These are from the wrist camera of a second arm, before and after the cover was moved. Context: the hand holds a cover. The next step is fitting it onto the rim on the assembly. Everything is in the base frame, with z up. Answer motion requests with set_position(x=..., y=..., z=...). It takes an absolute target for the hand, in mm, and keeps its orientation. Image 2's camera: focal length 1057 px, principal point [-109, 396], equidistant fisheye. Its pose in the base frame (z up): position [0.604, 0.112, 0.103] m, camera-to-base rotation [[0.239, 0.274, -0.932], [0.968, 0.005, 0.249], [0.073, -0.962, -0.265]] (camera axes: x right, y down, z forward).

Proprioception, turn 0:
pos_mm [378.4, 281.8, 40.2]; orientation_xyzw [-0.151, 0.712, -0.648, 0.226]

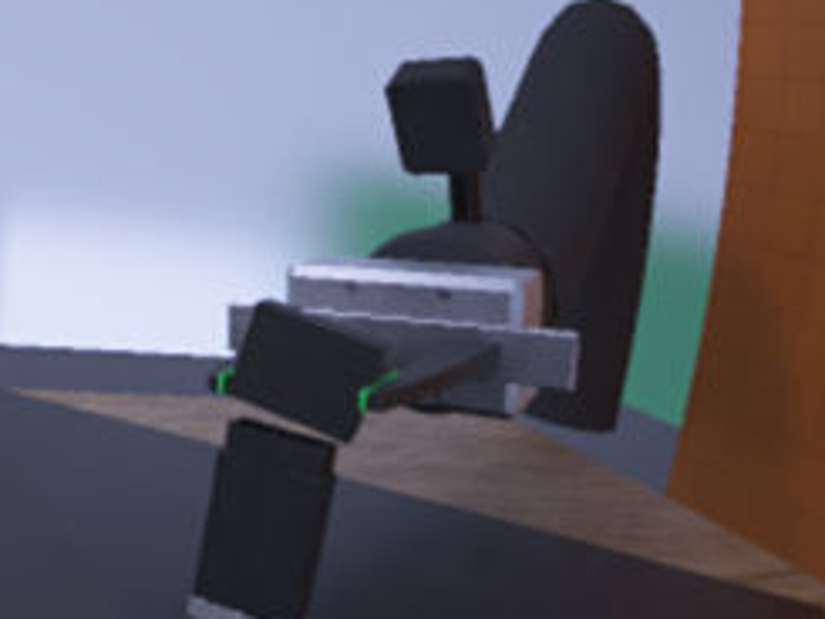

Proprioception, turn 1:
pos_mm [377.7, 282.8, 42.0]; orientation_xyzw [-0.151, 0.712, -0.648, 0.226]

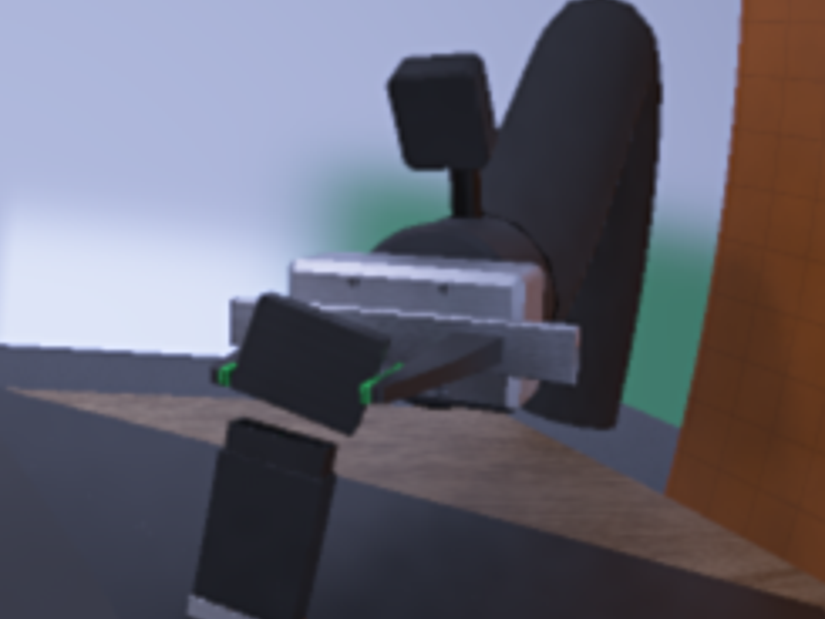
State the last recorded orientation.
[-0.151, 0.712, -0.648, 0.226]
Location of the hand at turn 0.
[378.4, 281.8, 40.2]
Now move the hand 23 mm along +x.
set_position(x=400.7, y=282.8, z=42.0)
